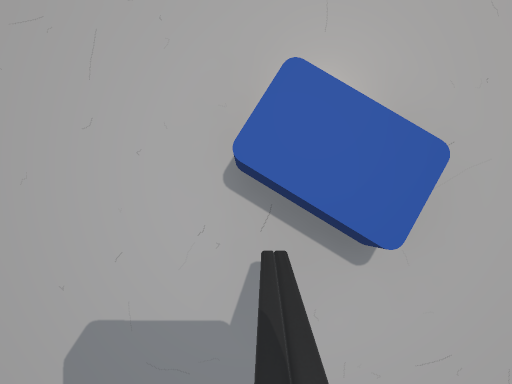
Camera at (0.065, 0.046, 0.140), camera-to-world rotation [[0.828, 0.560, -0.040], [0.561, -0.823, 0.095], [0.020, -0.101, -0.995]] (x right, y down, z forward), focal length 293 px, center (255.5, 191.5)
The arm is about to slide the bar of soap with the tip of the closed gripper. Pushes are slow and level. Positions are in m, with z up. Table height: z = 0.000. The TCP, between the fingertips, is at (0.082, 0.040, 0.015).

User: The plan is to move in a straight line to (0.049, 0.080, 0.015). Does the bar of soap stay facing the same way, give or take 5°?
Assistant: No

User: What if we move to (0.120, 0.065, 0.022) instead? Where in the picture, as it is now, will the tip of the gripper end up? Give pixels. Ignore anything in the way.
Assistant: (390, 260)
